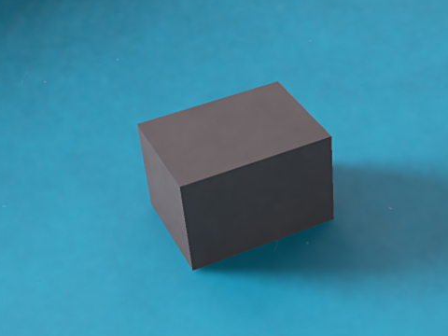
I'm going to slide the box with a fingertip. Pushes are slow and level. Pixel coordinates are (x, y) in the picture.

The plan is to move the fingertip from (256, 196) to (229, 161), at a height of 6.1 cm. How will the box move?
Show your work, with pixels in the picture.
In the picture, it goes mostly up.
The center of mass is at (236, 172). Projected to the push's height, it's at (233, 136).
The push's line passes left of the center of mass.
Pushing up, left of the center of mass, turns it clockwise.
Answer: It slides, and turns clockwise by about 10° (seen from above).
